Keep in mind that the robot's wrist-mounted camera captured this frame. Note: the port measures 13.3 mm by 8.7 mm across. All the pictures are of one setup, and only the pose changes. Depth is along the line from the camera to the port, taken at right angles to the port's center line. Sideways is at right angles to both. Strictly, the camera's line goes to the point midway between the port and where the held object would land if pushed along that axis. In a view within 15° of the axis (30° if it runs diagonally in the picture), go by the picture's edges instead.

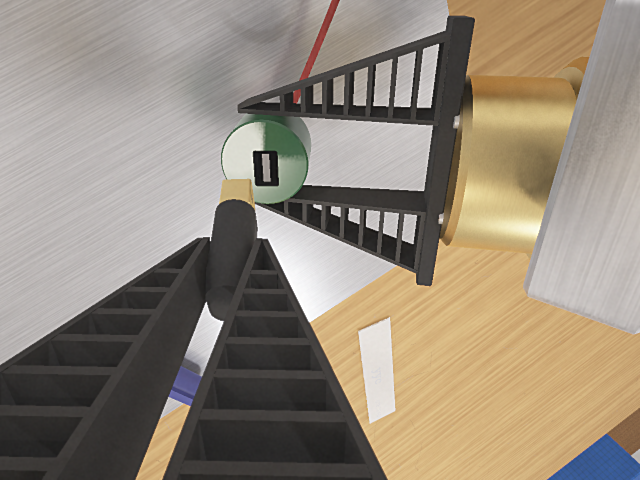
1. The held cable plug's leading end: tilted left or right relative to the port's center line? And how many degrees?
Left, 12 deg
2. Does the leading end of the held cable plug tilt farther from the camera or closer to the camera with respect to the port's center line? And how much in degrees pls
Closer, 14 deg
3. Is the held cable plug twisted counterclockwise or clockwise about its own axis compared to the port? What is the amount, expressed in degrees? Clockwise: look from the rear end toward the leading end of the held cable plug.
0 deg
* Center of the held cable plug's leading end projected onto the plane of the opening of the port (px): [256, 161]

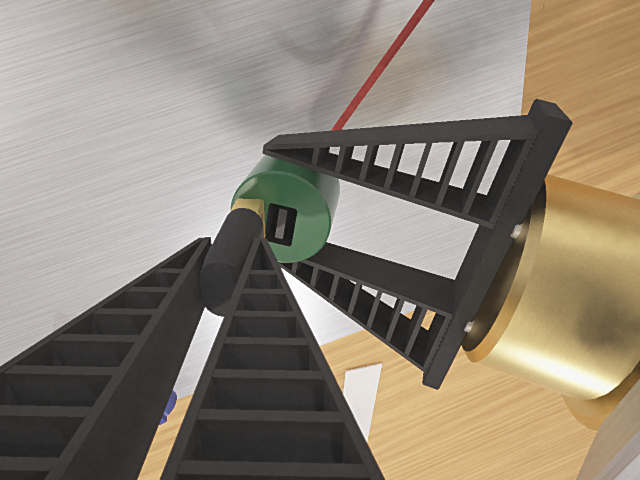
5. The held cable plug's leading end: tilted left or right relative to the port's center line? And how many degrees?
Left, 5 deg
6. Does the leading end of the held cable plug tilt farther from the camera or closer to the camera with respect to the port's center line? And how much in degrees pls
Farther, 6 deg
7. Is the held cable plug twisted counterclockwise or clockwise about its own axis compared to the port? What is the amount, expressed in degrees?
Counterclockwise, 10 deg
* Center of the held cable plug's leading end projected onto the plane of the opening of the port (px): [252, 217]

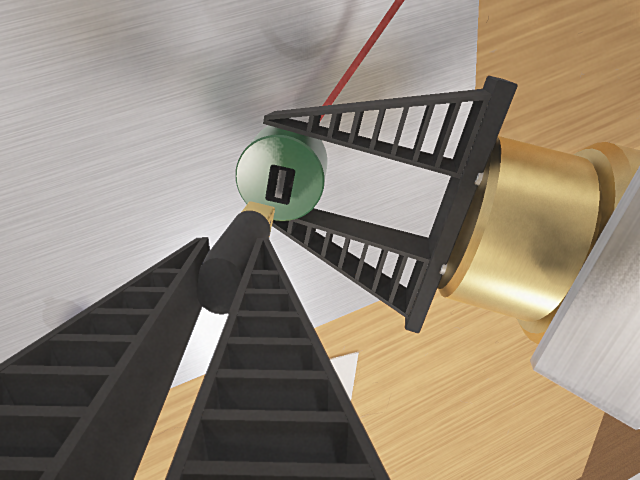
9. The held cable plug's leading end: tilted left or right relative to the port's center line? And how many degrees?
Right, 3 deg
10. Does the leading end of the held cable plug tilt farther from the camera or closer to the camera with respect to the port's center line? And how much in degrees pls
Farther, 1 deg
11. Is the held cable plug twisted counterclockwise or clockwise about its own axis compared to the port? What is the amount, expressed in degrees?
0 deg
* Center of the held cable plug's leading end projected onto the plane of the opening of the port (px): [271, 196]
